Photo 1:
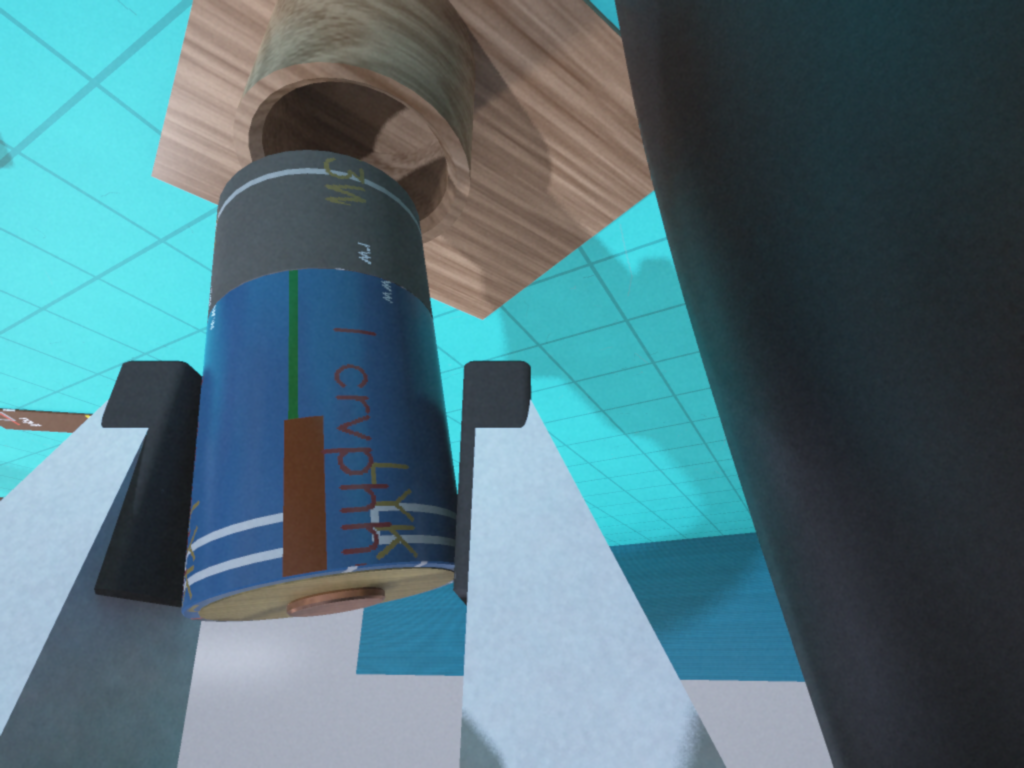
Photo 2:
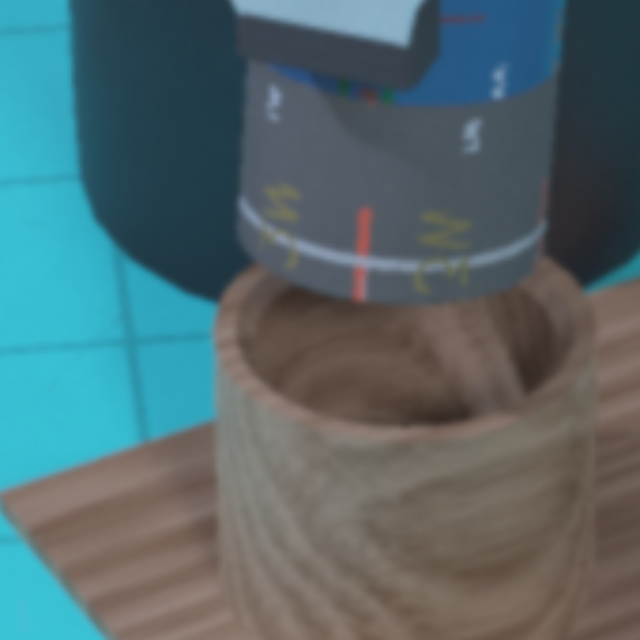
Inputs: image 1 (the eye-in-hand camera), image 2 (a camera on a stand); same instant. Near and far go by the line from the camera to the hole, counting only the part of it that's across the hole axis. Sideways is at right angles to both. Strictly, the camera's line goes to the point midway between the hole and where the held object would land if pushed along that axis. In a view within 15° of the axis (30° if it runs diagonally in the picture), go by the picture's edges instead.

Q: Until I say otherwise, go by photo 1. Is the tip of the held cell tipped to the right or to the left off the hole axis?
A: Left
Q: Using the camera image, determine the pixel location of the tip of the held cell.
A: (325, 228)
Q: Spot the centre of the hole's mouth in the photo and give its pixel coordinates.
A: (357, 174)
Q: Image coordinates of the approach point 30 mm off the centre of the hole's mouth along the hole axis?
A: (332, 306)
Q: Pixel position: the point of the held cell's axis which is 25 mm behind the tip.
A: (328, 350)
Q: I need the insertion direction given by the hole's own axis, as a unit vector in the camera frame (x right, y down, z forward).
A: [0.00, -0.89, 0.46]
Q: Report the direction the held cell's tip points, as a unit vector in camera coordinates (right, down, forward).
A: [-0.18, -0.88, 0.44]
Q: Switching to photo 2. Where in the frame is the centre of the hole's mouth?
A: (404, 327)
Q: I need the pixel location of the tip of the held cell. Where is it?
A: (390, 241)
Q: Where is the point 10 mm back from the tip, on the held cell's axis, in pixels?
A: (396, 156)
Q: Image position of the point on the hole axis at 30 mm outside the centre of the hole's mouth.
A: (402, 94)
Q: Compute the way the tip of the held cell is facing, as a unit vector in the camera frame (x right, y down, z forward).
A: [-0.05, 0.95, 0.30]
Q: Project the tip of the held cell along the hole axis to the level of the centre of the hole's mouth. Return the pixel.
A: (391, 346)
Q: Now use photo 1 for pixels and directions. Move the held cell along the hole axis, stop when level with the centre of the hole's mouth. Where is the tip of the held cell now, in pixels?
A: (336, 173)
